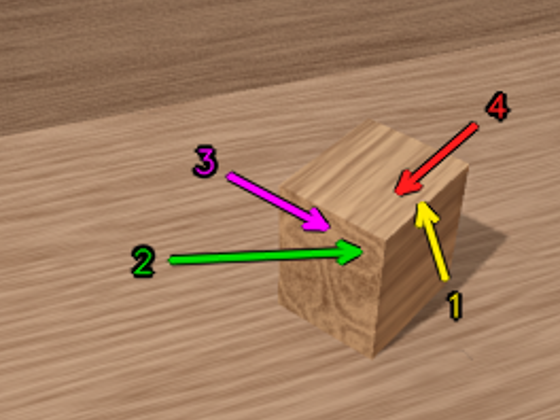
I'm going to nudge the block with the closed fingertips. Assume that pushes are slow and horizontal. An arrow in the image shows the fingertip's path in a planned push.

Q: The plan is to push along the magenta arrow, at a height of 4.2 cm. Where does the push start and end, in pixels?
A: From [230, 176] to [324, 226]

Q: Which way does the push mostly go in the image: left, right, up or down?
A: right

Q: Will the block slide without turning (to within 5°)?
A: No
